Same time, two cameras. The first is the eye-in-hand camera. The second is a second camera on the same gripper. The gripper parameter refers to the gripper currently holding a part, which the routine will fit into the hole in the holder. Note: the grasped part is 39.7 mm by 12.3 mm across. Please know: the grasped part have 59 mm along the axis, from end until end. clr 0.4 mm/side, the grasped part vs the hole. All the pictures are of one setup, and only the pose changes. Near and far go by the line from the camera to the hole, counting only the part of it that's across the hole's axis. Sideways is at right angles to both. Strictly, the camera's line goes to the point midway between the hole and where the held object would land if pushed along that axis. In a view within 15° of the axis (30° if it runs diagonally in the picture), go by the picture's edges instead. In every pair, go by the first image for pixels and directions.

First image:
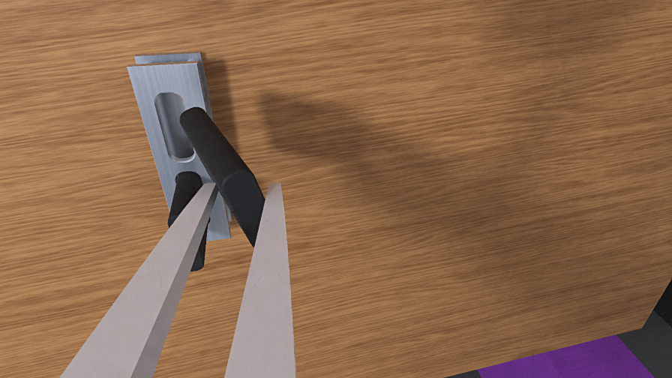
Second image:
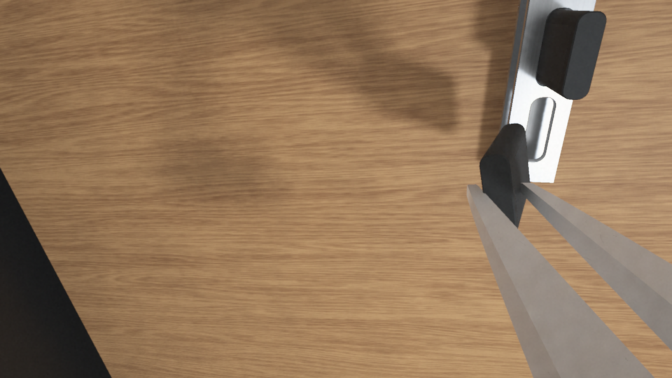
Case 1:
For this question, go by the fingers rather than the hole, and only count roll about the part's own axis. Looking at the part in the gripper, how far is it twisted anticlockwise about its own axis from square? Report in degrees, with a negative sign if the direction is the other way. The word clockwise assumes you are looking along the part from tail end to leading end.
+13
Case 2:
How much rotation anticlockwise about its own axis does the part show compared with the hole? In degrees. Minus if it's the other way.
+14
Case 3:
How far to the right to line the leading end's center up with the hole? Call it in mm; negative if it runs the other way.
-15.7
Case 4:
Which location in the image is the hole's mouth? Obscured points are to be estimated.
[175, 129]
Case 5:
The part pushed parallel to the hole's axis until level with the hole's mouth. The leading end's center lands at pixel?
[210, 116]

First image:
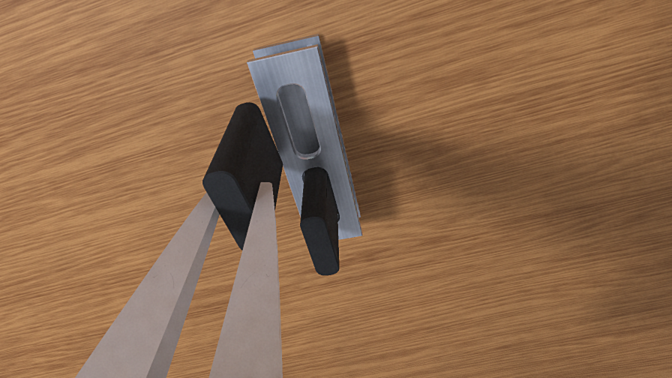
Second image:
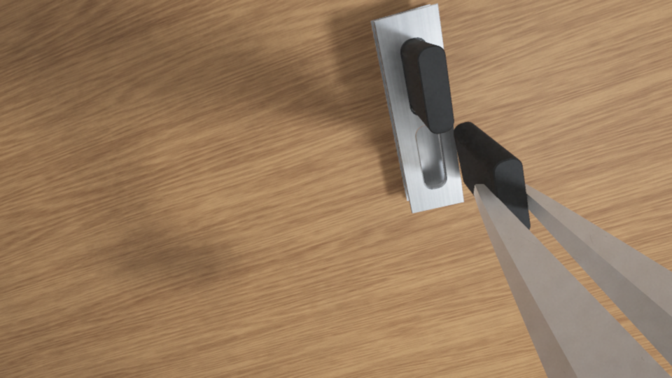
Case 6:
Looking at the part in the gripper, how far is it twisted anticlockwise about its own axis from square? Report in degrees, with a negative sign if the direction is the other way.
+16
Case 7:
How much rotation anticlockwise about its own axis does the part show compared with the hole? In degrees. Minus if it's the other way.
+4
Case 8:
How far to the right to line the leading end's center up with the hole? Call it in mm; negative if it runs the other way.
+17.3
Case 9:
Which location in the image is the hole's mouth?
[299, 123]
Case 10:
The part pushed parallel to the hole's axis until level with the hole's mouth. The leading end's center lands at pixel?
[262, 131]

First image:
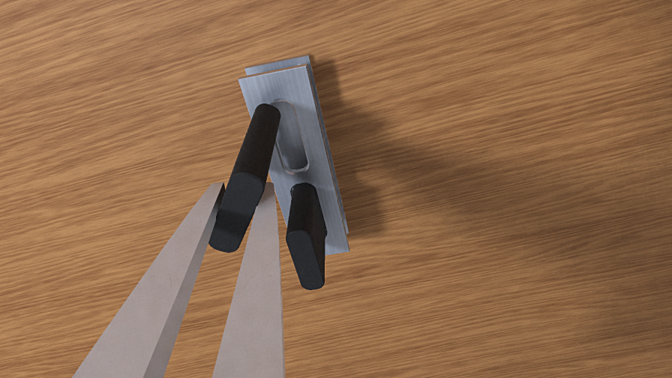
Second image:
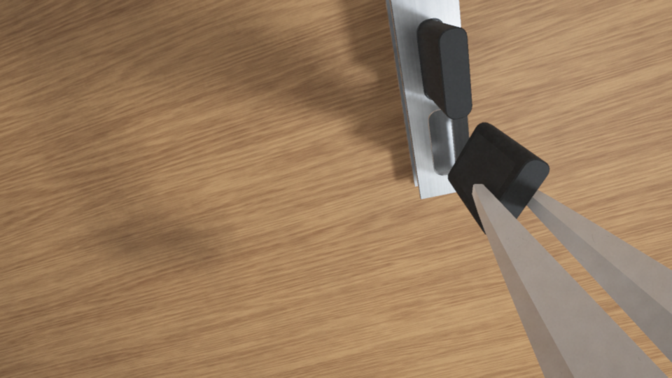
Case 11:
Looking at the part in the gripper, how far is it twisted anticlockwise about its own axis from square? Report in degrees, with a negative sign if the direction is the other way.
-25
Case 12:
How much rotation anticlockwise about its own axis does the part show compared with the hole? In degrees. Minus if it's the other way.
-36
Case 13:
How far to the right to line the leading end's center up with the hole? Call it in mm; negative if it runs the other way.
+14.5
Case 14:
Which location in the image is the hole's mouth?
[288, 139]
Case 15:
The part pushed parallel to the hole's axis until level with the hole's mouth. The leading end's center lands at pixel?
[260, 132]

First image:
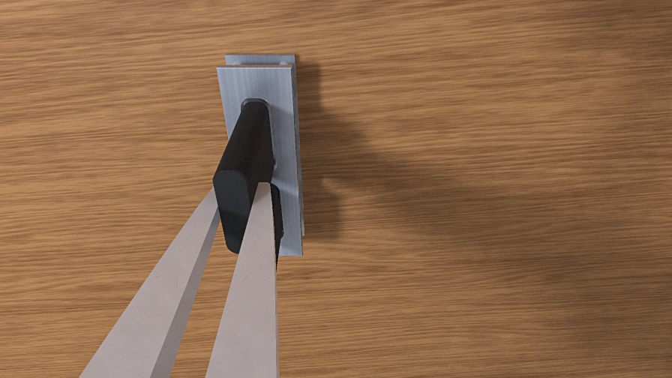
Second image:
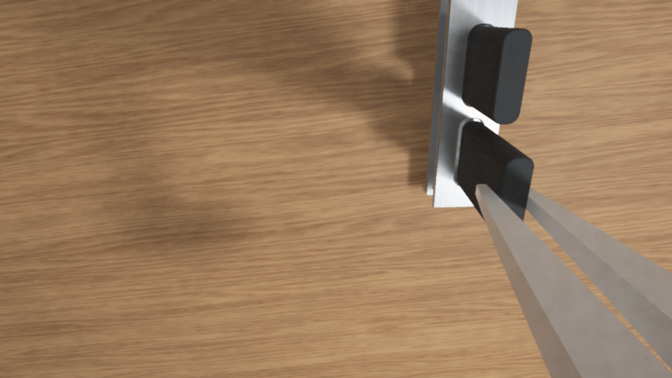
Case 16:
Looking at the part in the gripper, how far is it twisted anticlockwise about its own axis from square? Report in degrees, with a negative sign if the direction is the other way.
0
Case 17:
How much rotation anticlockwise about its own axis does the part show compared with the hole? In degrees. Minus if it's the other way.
0
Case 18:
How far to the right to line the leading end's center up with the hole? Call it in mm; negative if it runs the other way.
0.0
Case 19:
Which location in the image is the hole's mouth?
[259, 137]
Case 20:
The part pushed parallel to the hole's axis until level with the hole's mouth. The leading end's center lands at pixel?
[259, 137]

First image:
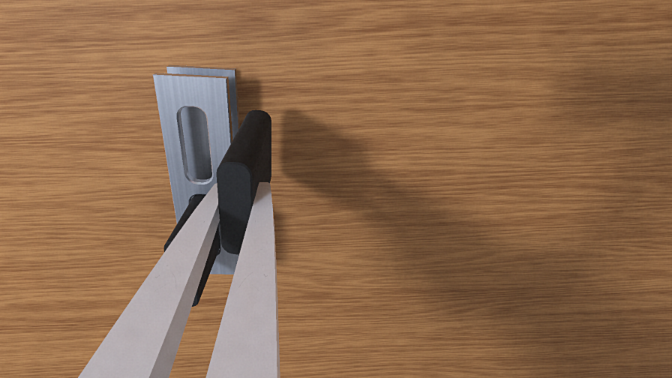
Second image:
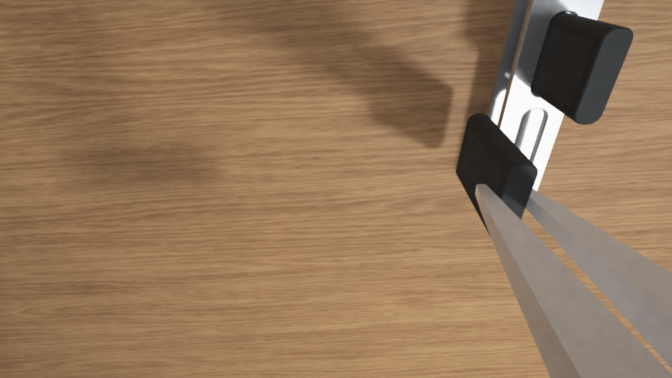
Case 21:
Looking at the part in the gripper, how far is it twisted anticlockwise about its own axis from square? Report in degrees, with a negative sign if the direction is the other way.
-4
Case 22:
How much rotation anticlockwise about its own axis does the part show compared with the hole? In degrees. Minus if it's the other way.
-1
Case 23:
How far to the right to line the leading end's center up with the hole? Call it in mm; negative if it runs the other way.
-26.7
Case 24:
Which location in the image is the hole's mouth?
[195, 147]
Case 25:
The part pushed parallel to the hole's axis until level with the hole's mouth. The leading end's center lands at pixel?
[259, 147]
